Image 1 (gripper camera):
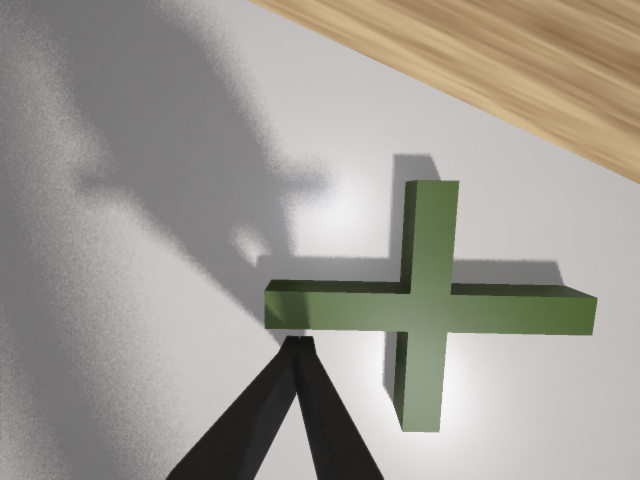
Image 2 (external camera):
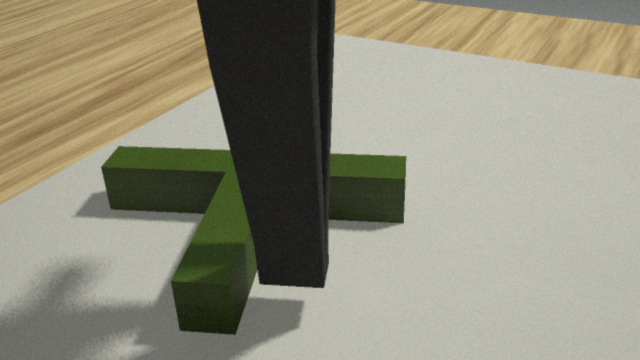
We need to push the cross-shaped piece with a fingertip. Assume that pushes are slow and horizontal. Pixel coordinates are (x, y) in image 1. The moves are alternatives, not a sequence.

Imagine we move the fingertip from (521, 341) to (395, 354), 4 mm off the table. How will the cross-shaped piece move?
It slides, and turns clockwise by about 20° (seen from above).

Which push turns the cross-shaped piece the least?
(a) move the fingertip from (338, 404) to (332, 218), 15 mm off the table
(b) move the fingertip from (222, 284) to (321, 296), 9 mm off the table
(b)

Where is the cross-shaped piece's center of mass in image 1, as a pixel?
(422, 305)

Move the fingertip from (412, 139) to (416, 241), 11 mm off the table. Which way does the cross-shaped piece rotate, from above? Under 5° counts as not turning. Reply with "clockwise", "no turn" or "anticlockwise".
no turn

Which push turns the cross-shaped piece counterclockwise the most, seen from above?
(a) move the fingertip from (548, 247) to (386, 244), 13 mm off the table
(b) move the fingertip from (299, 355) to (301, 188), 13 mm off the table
(a)

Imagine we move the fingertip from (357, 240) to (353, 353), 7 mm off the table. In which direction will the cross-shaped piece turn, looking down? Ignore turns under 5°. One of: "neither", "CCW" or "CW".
CCW

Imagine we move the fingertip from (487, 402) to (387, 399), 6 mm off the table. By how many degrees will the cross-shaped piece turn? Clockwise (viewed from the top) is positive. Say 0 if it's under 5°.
22

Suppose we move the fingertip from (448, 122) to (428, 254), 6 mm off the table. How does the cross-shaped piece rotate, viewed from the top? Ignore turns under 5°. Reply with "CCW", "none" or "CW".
none

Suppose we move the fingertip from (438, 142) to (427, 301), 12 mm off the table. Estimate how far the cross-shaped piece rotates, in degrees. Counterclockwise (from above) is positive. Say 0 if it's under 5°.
0

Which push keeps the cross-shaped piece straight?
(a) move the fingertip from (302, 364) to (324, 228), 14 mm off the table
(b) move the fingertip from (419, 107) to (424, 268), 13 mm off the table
(b)

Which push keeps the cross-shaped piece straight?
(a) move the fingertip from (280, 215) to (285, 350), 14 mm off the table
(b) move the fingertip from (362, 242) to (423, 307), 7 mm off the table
(b)
